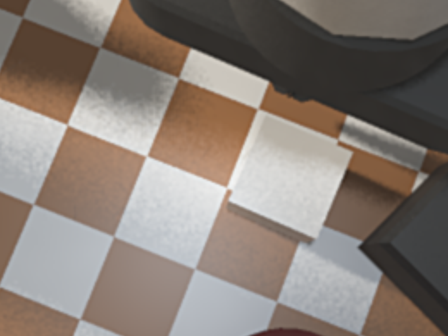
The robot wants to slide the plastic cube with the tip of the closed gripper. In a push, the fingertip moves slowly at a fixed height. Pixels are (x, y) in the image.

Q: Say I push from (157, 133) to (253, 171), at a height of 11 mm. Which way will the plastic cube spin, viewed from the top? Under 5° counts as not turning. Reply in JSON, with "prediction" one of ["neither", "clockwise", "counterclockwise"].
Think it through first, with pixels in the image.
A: In the image, it goes mostly right.
The center of mass is at (286, 181).
The push's line passes through the center of mass.
Pushing right, through the center of mass, slides it with almost no turn.
Answer: {"prediction": "neither"}
